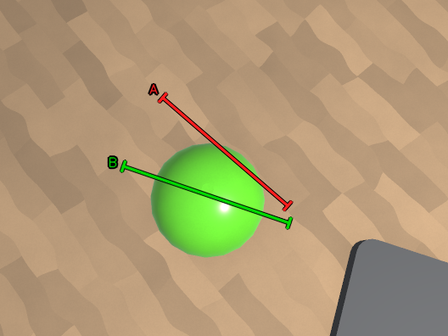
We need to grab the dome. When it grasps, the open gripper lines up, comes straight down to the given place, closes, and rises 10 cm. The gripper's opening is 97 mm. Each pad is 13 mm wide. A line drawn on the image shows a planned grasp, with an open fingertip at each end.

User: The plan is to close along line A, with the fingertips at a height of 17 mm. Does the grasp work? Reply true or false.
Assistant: false
